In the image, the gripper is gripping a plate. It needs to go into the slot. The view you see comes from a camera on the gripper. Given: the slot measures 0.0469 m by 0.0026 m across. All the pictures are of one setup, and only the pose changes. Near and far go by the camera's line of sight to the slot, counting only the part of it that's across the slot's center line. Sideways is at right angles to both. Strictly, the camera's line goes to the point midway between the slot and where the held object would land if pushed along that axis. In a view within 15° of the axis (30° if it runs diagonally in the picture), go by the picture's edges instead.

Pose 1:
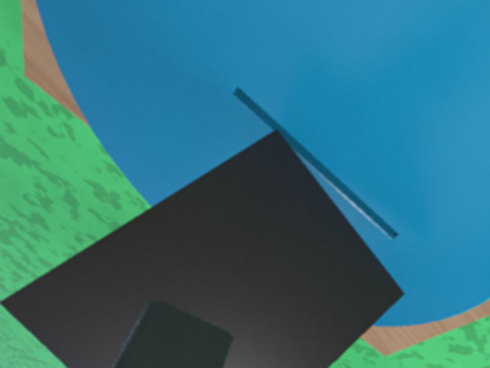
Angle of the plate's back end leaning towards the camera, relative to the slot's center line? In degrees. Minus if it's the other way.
-16
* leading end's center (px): (343, 216)
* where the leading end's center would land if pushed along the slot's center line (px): (352, 202)

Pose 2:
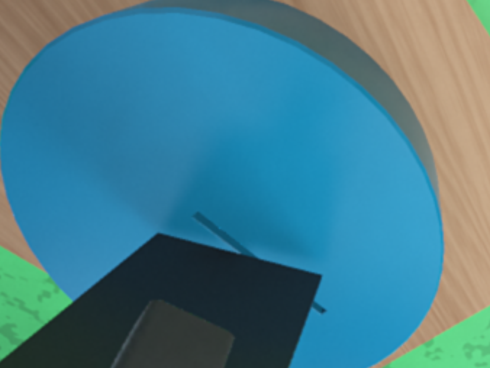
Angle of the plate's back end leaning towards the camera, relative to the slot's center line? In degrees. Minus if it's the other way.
7
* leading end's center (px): (241, 256)
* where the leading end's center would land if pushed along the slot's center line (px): (244, 251)

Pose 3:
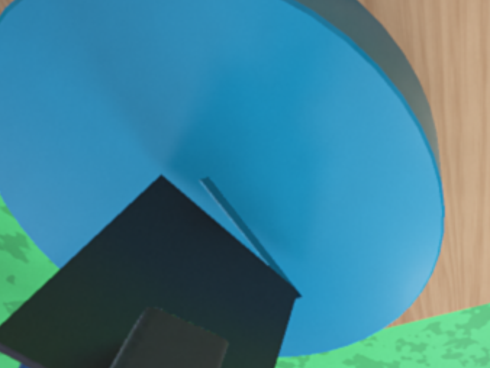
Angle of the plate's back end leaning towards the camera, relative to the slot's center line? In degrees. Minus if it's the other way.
7
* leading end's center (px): (234, 239)
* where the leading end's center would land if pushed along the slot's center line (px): (238, 228)

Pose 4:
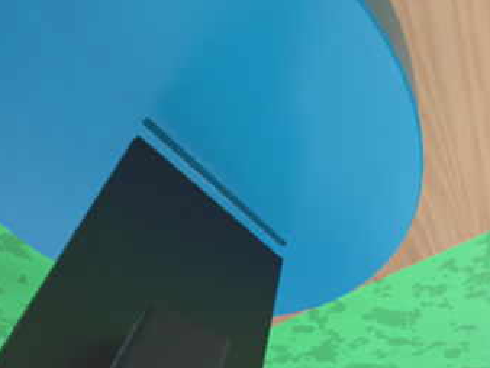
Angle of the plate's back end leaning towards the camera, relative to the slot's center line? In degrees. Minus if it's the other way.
0
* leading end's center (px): (218, 206)
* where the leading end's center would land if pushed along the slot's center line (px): (223, 191)

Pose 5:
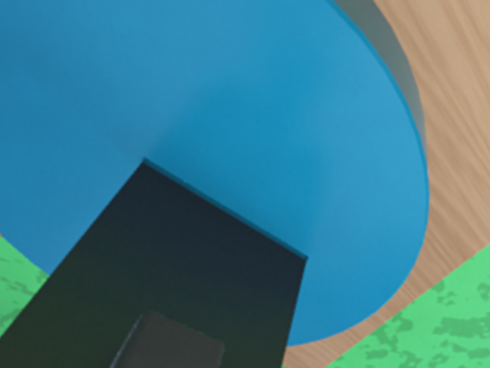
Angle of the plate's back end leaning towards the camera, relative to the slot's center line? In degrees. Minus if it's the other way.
0
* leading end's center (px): (230, 217)
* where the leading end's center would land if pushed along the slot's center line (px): (231, 215)

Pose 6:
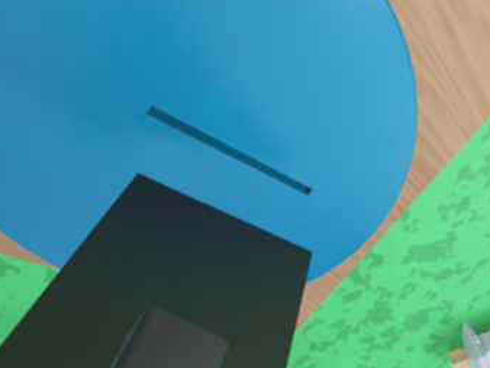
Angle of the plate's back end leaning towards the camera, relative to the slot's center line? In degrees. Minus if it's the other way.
0
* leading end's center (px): (230, 217)
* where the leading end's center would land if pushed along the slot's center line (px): (228, 180)

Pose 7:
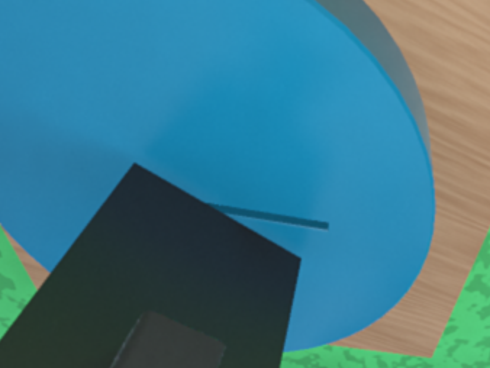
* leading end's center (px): (224, 216)
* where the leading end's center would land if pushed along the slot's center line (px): (227, 210)

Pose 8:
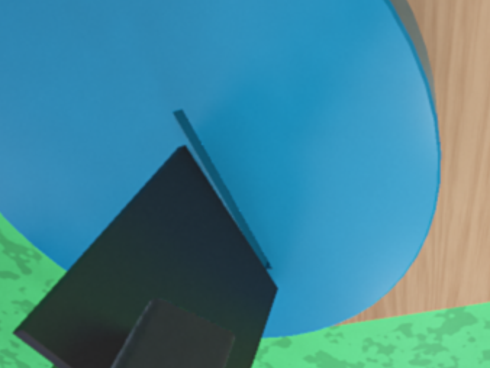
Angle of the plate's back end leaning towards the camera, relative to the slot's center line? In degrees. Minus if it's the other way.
0
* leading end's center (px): (235, 226)
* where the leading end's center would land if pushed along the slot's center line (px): (237, 222)
